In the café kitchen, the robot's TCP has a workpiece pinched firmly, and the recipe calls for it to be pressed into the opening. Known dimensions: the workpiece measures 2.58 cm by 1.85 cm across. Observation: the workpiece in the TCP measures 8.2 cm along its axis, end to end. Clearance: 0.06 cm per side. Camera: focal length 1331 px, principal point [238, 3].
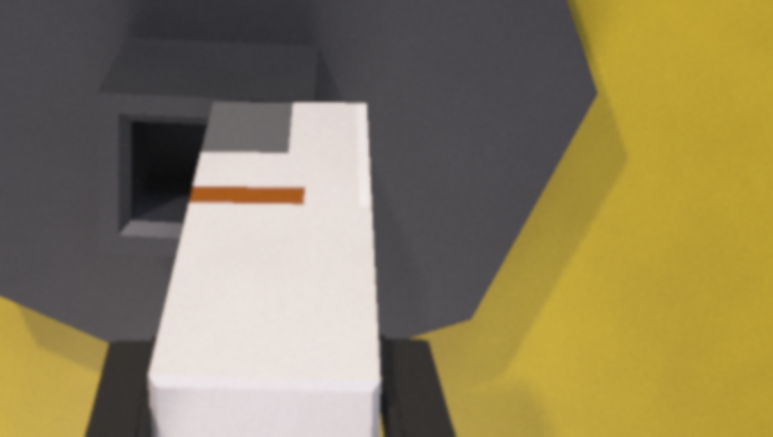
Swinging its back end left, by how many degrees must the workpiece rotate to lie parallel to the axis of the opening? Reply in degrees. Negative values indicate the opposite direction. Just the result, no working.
1
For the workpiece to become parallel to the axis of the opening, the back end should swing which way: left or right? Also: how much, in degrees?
1° left
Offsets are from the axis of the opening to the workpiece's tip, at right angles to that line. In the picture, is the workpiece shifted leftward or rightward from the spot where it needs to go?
It's shifted rightward.
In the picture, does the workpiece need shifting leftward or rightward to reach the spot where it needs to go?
It needs shifting leftward.
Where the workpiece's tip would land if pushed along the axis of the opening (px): [291, 136]
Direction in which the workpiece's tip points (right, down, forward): [0.07, -0.31, 0.95]
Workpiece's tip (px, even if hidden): [290, 150]
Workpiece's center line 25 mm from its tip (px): [284, 218]
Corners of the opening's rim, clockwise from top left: [129, 124], [280, 132], [277, 233], [129, 225]
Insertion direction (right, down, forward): [0.08, -0.28, 0.96]
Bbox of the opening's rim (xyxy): [129, 124, 280, 233]
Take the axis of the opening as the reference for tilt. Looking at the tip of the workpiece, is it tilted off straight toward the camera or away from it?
Toward
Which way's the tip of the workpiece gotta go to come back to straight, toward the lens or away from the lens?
Away
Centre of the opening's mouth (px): [203, 179]
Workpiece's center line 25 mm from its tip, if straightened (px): [283, 213]
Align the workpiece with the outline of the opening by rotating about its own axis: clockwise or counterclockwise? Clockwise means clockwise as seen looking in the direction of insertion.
Clockwise
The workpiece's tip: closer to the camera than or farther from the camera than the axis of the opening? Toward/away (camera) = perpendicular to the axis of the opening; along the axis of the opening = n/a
Closer
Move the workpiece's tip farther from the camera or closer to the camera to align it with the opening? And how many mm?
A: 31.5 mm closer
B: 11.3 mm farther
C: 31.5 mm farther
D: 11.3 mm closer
B
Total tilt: 2°
